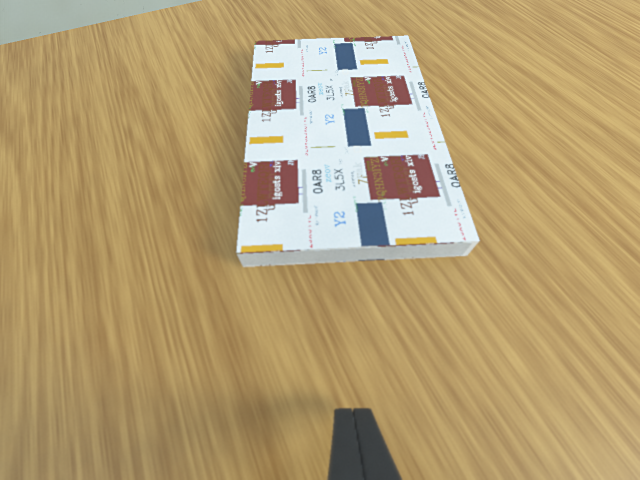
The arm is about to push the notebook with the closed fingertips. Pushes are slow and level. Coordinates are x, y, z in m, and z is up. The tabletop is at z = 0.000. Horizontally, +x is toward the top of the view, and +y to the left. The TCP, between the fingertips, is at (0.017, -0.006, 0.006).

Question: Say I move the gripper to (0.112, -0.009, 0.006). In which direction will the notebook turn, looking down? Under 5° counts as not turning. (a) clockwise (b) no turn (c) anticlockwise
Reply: b
